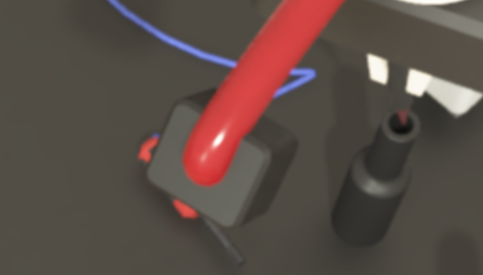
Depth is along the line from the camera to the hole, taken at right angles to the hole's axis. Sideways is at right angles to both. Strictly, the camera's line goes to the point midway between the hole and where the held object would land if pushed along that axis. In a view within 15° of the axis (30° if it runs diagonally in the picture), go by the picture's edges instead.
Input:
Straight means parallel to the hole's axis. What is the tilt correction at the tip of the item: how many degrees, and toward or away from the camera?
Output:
19° toward the camera
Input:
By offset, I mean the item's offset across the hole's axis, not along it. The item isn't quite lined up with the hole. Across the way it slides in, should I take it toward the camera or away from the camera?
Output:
away
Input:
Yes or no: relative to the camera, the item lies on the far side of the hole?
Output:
No
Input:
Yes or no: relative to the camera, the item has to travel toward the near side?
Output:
No
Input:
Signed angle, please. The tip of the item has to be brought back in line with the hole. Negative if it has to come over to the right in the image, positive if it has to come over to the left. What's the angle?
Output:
6°
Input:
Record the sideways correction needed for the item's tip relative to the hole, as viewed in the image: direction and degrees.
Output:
Left, 6°
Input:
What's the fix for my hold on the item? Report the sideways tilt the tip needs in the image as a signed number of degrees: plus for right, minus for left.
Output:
-6°
